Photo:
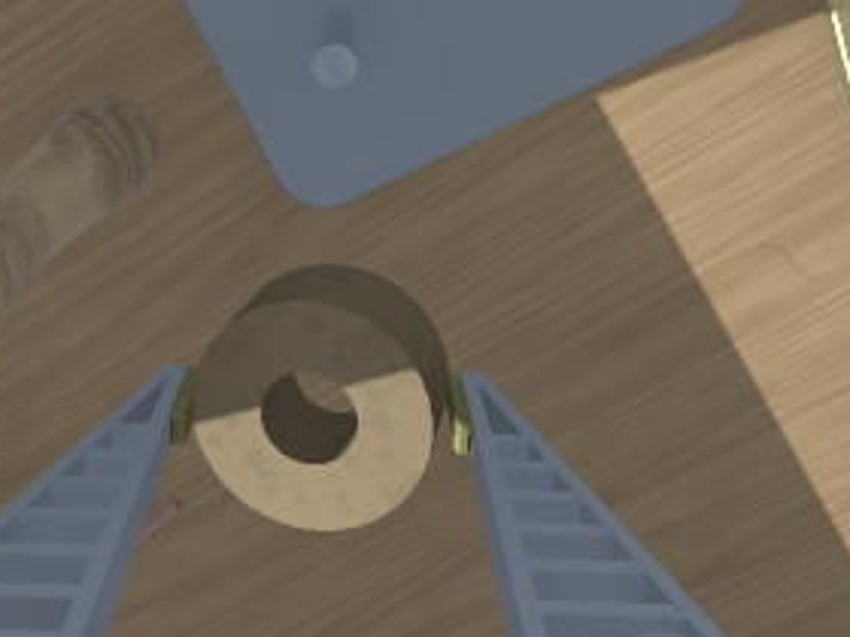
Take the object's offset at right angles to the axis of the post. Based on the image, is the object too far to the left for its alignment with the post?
No
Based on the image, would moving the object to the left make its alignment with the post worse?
No
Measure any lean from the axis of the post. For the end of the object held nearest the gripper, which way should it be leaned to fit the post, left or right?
right
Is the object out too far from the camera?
Yes
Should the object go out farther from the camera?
No
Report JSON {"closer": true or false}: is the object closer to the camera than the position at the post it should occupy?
{"closer": false}
